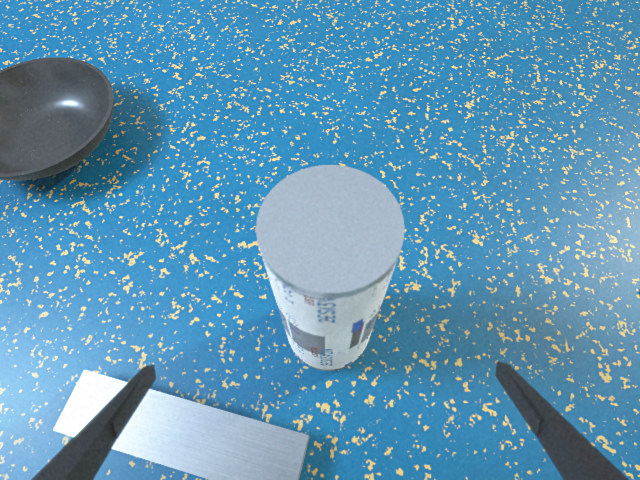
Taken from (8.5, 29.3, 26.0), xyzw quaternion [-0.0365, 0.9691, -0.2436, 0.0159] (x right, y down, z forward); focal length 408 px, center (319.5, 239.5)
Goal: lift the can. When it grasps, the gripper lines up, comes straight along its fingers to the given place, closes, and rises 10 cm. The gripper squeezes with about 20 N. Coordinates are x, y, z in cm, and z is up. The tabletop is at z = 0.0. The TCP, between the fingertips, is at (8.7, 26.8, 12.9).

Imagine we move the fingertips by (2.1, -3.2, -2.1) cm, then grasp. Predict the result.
It slips out as the fingers close.
